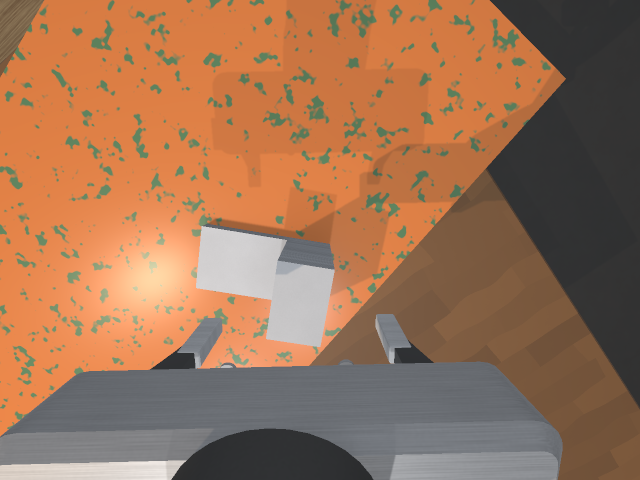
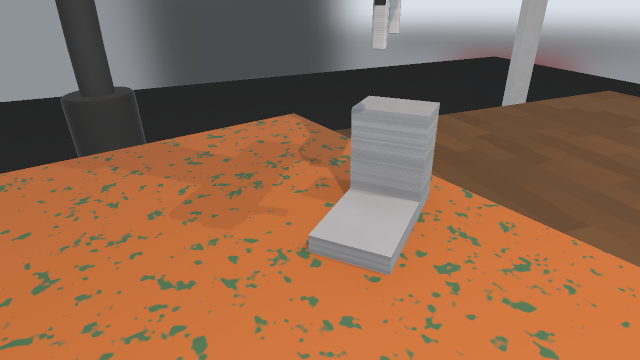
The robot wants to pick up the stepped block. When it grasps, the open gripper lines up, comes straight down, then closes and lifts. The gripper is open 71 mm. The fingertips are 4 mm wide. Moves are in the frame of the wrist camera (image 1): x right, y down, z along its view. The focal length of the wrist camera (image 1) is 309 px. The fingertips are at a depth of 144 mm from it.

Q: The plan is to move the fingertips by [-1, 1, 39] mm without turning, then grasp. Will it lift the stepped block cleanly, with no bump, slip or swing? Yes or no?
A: No

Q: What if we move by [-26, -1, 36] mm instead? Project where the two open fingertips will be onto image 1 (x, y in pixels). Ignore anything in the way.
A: [197, 305] and [320, 302]

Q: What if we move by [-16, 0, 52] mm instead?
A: [222, 302] and [334, 299]
